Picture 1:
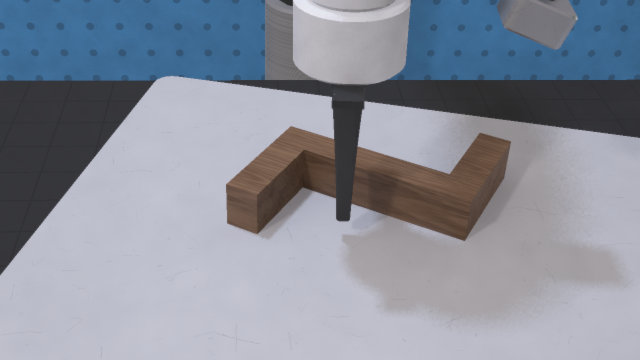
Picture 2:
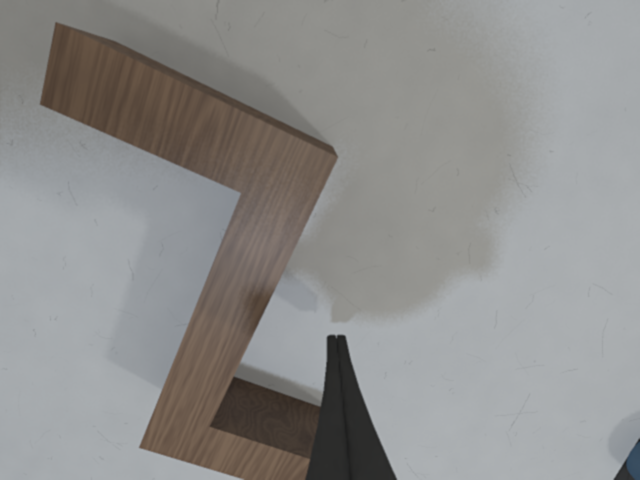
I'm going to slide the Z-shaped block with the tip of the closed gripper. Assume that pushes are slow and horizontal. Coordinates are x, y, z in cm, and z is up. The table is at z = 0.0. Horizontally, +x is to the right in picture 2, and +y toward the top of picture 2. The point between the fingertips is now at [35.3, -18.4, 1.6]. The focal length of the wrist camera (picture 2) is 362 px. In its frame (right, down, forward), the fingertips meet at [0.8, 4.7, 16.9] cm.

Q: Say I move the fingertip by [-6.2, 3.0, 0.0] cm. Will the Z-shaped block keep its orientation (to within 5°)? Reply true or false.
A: true

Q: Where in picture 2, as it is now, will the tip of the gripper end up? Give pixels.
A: [194, 285]

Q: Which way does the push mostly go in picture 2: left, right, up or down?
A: left
